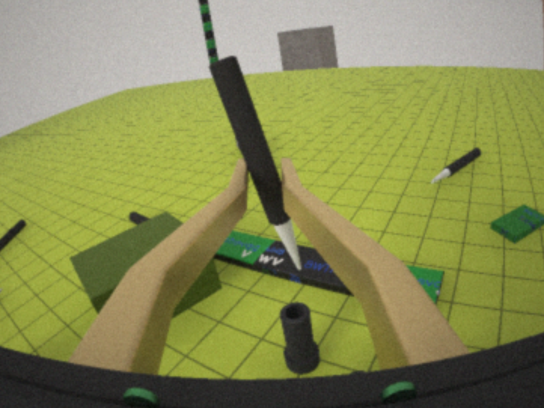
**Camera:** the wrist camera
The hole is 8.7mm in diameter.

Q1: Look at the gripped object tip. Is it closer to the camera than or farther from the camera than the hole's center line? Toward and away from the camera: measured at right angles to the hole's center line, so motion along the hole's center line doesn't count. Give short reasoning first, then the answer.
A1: Tip at [299, 268], hole at [294, 311]
Gap along the axis ≈ 11.6 mm
Pushed straight in, it lands at [302, 287]
Its miss has a component of 22.7 px farther from the camera
Scale that way ≈ 1.5 px/mm
Offset = 22.7 / 1.5 = 15.1 mm
Answer: farther

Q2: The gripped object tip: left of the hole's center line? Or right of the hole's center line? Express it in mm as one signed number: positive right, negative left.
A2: +5.1
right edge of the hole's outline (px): [304, 310]
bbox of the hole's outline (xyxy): [284, 305, 304, 319]
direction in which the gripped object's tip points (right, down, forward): [0.32, 0.87, 0.37]
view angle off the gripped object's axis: 52 deg
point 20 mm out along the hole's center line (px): [289, 277]
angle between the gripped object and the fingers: 90 deg
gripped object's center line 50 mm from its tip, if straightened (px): [284, 166]
